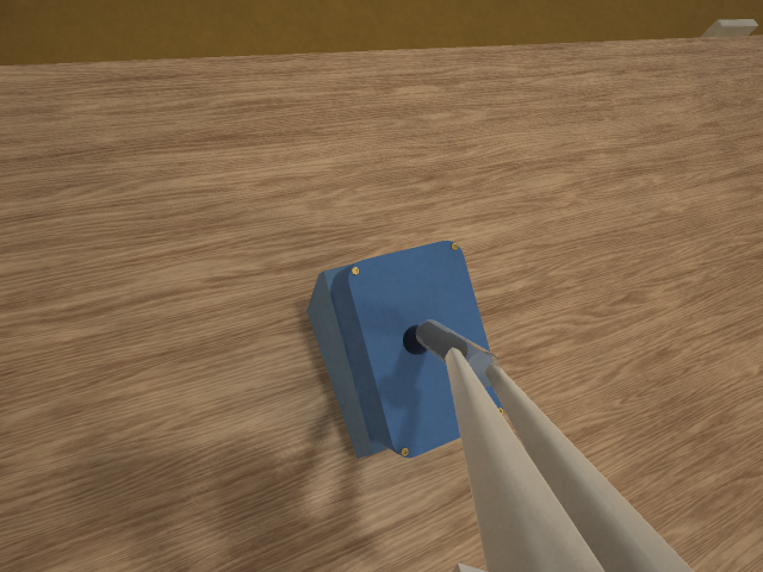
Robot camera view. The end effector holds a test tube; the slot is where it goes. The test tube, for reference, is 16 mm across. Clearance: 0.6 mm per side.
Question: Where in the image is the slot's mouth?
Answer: x=416, y=340
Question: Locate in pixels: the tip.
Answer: x=428, y=332
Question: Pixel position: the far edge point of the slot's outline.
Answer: x=429, y=339
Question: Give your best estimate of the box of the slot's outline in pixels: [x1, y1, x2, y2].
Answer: [403, 325, 429, 354]
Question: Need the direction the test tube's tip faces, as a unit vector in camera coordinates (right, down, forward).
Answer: [-0.20, -0.11, 0.97]
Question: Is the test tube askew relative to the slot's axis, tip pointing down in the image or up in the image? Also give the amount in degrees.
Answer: Up, 13 degrees
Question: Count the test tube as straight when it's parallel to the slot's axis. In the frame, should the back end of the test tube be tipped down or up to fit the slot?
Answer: up
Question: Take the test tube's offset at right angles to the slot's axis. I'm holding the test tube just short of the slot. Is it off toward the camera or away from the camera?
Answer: It's off away from the camera.
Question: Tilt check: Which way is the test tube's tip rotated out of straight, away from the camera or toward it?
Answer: The tip is rotated 9° away from the camera.
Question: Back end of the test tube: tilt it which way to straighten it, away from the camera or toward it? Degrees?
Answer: Away from the camera, 9°
